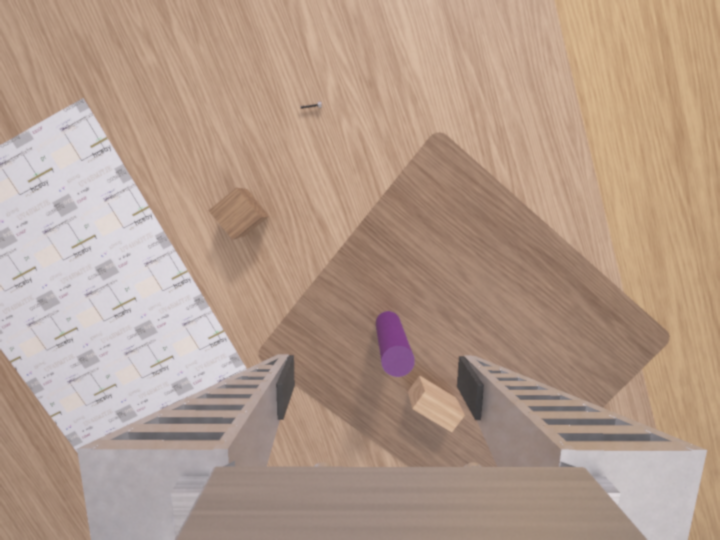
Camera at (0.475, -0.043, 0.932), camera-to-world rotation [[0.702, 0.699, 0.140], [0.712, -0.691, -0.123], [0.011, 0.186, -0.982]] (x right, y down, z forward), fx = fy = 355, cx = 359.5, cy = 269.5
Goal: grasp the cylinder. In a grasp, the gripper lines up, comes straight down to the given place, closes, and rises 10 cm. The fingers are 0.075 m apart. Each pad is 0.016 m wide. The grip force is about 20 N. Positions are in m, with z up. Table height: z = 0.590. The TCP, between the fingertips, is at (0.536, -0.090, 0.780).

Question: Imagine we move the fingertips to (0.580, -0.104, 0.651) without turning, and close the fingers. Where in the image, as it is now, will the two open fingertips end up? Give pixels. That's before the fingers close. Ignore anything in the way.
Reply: (347, 343) and (436, 344)

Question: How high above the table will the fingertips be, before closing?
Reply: 0.061 m

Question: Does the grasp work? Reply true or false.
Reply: true
